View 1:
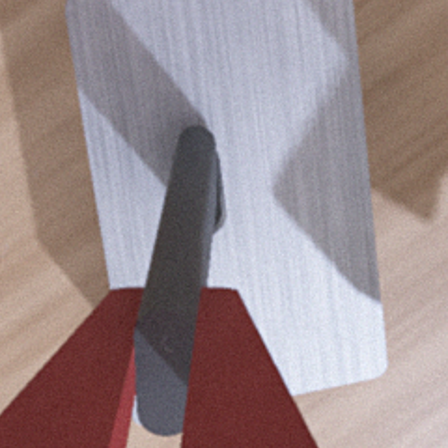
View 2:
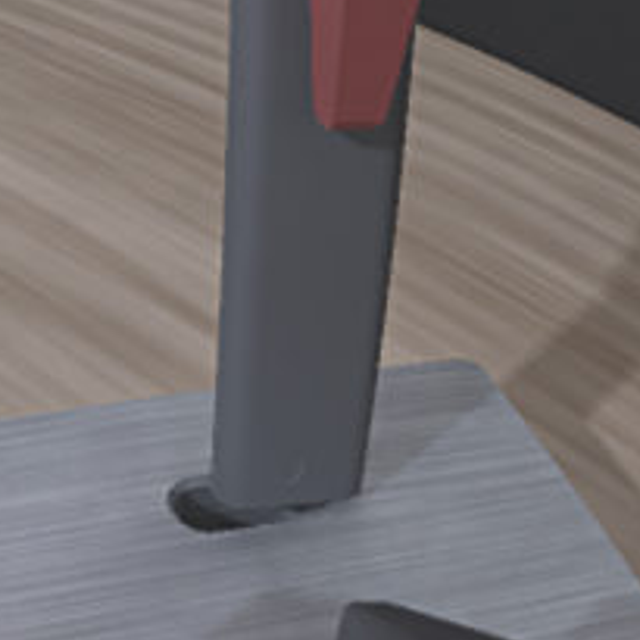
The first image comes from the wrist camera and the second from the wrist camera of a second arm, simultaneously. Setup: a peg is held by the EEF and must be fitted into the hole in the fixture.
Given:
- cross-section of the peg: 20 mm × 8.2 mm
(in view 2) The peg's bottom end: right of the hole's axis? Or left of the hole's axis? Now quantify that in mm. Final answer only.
right, 4.1 mm
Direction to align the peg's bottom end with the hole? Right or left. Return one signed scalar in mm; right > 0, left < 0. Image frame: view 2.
-4.1
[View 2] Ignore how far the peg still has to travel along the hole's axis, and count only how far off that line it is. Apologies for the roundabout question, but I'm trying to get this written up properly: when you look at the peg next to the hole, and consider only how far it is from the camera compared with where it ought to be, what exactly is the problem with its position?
It's too far from the camera
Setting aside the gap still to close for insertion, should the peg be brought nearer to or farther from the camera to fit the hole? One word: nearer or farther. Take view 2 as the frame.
nearer
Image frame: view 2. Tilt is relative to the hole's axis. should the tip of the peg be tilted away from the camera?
yes
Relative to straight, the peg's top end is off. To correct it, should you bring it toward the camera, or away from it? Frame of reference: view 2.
toward
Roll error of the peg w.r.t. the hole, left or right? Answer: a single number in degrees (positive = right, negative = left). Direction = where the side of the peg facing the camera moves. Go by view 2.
-6
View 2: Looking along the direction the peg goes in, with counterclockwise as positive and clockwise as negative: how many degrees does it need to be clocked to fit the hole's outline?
6°
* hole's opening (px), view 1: (199,189)
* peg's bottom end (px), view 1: (197,170)
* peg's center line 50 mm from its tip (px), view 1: (175,306)
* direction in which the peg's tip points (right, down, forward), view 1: [0.00, -0.22, 0.97]
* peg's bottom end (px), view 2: (287,486)
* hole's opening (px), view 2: (251,496)
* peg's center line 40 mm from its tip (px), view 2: (313,186)
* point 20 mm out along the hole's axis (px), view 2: (275,371)
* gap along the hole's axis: 1.0 mm
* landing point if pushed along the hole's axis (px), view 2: (285,491)
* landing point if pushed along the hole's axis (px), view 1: (196,168)
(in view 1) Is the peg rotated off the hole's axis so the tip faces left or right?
right
